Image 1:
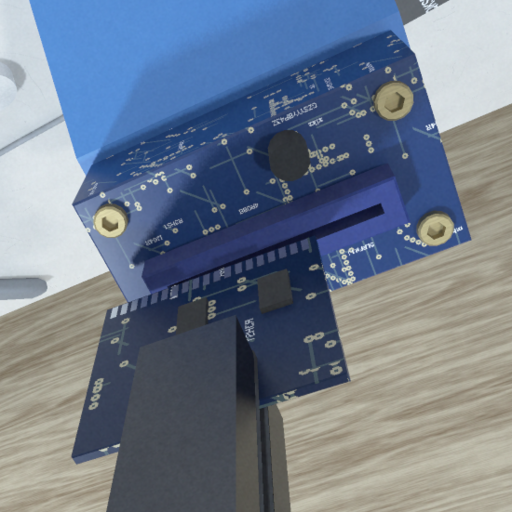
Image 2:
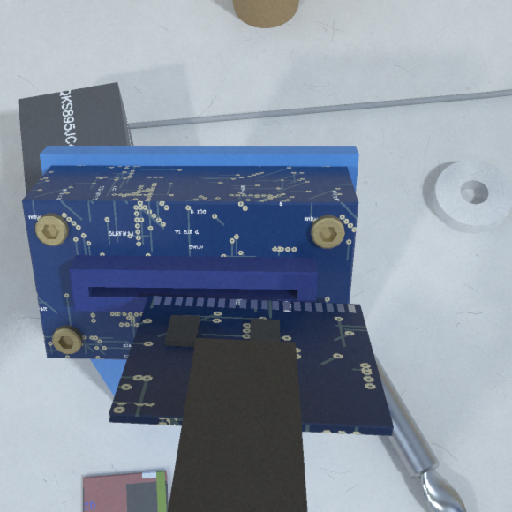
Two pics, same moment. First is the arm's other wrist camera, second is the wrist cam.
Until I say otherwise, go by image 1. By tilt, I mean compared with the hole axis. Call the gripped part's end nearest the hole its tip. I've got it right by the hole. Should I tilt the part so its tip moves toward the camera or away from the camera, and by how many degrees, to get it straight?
Tip away from the camera, 2°

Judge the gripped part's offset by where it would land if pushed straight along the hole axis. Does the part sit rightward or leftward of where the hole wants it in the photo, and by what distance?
Leftward, 11.1 mm

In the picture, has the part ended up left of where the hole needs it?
Yes

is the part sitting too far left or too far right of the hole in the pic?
too far left

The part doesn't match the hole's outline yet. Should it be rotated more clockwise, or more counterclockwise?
It should be rotated more counterclockwise.

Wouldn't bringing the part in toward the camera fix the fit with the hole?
Yes
